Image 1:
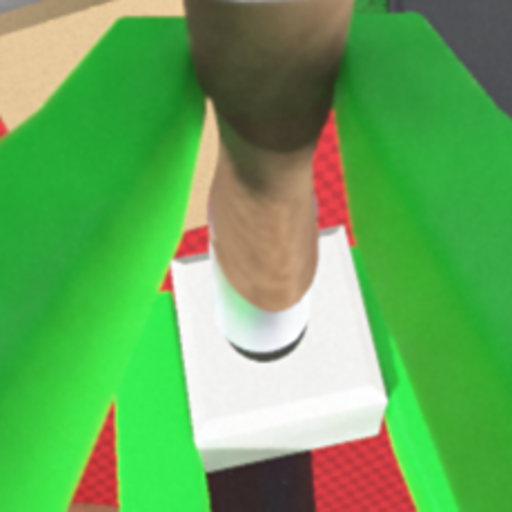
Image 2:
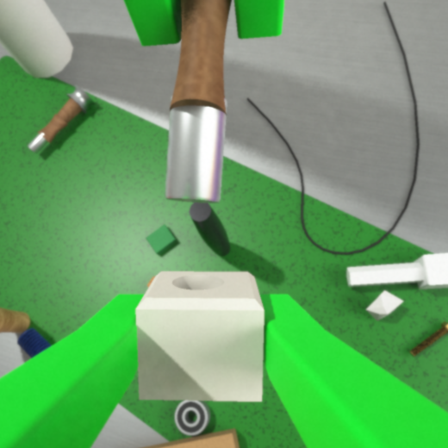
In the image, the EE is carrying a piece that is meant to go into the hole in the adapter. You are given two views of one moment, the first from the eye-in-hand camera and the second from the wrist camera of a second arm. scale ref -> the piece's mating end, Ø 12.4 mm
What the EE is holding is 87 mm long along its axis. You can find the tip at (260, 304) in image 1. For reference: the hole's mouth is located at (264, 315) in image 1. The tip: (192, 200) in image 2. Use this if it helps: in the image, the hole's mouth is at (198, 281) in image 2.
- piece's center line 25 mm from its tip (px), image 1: (263, 195)
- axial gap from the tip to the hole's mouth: 20.2 mm
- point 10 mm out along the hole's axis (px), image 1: (262, 292)

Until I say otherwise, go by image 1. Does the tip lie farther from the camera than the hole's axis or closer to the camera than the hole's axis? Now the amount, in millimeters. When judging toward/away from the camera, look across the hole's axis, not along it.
4.6 mm closer

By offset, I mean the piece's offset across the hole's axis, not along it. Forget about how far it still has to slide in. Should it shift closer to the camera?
No
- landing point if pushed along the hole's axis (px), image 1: (264, 349)

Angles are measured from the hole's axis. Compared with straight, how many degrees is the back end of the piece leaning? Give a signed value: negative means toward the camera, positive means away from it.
+9°
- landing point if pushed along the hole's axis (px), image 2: (193, 287)

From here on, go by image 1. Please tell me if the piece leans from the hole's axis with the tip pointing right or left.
left
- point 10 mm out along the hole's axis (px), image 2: (197, 241)
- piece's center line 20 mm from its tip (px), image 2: (198, 110)
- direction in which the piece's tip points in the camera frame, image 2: [-0.07, 1.00, 0.03]
